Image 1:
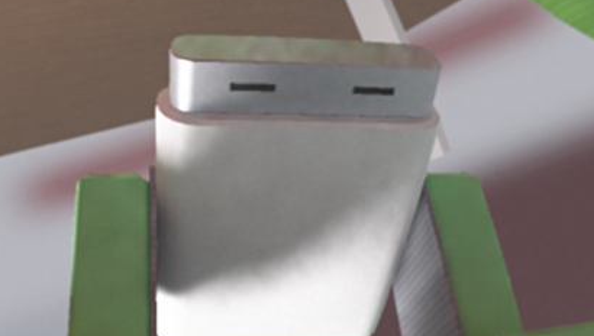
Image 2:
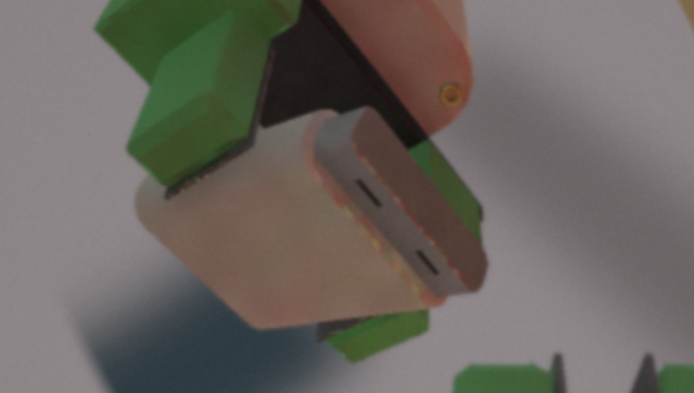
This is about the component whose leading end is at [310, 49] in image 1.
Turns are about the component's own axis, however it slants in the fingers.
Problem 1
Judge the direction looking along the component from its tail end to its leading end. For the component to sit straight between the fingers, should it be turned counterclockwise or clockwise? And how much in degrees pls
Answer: 1° clockwise

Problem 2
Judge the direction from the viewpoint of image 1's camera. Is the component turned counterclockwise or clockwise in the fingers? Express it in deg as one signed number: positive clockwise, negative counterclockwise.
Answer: 1

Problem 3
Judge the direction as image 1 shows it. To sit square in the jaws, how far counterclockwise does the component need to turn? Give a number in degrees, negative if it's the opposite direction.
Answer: 1

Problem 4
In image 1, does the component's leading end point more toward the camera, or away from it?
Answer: toward

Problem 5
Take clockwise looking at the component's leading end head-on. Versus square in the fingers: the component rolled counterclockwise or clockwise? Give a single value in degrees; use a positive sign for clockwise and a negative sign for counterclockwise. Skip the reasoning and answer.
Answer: 1
